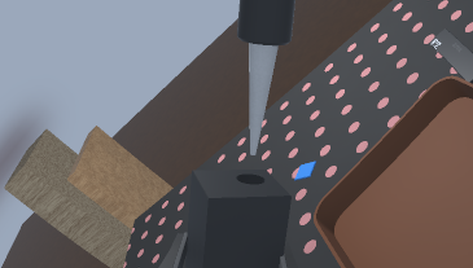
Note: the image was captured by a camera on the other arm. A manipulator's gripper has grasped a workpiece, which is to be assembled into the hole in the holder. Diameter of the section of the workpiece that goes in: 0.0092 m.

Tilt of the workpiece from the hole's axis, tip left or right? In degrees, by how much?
0°
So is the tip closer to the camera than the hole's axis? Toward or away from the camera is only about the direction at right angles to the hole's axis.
Yes
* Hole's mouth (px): x=250, y=179
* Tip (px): x=252, y=154
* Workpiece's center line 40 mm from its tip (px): x=264, y=29
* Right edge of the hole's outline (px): x=265, y=180
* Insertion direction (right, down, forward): [-0.08, 0.98, 0.16]
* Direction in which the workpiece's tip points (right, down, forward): [-0.08, 0.97, 0.22]
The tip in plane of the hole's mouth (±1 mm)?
No
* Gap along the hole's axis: 10.3 mm
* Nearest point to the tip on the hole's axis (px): x=253, y=149
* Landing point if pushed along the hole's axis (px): x=249, y=184
